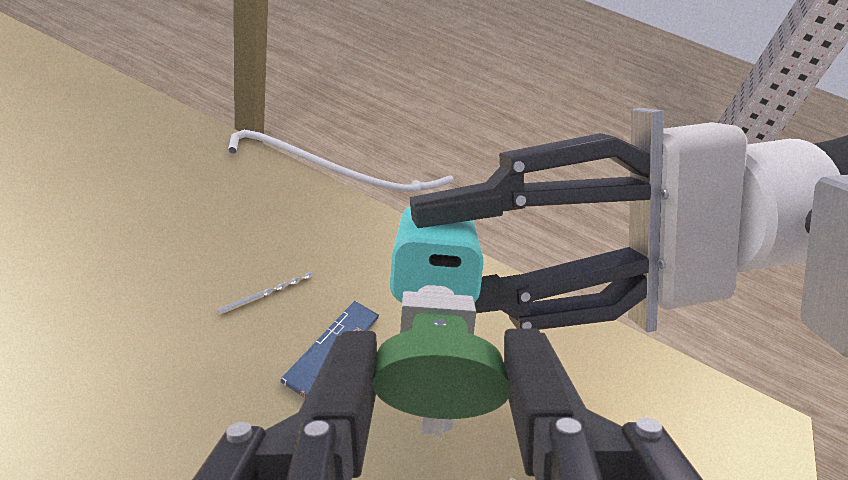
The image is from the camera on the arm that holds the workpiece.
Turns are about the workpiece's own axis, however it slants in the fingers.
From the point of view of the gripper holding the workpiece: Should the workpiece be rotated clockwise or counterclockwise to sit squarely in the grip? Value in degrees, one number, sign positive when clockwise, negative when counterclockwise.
-6
